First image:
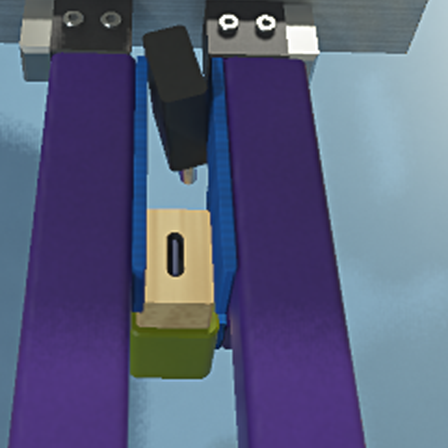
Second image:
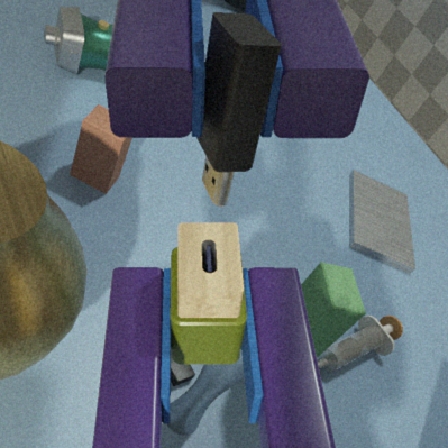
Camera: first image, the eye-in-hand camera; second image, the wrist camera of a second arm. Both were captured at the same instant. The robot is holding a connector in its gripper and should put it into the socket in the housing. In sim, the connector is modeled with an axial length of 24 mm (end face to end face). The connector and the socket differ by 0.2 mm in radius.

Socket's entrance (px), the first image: (175, 254)
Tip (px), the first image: (183, 161)
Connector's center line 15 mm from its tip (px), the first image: (178, 104)
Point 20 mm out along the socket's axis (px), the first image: (182, 178)
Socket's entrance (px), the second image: (209, 255)
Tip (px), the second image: (214, 192)
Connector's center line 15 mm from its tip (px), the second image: (231, 100)
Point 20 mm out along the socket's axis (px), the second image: (215, 173)
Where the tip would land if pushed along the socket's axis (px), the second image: (208, 270)
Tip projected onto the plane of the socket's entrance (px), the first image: (176, 235)

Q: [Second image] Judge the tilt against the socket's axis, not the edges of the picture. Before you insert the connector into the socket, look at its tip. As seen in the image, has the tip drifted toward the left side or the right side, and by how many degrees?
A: The left side, 5.7 degrees

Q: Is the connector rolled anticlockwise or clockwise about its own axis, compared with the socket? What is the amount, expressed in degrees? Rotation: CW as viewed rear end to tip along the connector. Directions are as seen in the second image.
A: 13.8° anticlockwise

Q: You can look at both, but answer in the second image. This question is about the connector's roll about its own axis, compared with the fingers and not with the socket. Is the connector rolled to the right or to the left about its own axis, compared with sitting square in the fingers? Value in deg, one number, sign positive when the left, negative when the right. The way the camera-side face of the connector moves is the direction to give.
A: -14.2

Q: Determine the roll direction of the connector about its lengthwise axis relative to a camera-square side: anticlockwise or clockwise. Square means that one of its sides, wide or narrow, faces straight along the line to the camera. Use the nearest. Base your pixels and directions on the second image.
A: Anticlockwise

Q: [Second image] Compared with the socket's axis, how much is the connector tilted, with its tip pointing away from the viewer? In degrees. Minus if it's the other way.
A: -8.8

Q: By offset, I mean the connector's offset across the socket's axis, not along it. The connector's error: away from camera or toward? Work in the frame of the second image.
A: Toward the camera.

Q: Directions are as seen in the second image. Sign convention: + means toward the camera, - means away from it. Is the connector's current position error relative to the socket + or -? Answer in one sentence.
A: The error is +.
